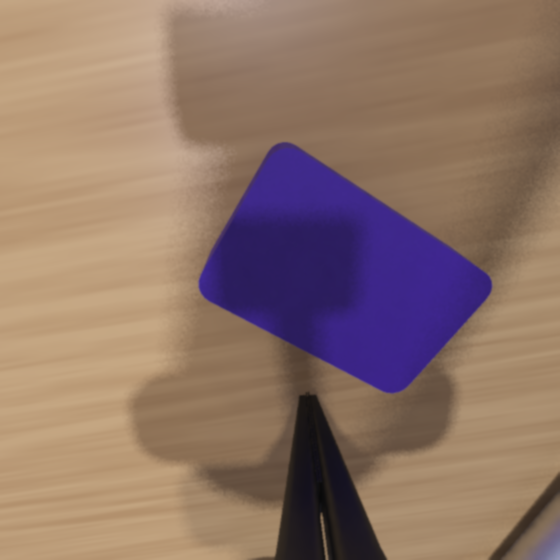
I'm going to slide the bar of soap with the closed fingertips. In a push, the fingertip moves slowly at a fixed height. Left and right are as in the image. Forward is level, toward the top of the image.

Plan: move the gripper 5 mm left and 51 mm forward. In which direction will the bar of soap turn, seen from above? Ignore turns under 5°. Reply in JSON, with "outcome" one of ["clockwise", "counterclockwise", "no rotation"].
{"outcome": "clockwise"}

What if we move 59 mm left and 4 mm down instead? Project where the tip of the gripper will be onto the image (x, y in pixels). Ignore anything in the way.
(157, 401)
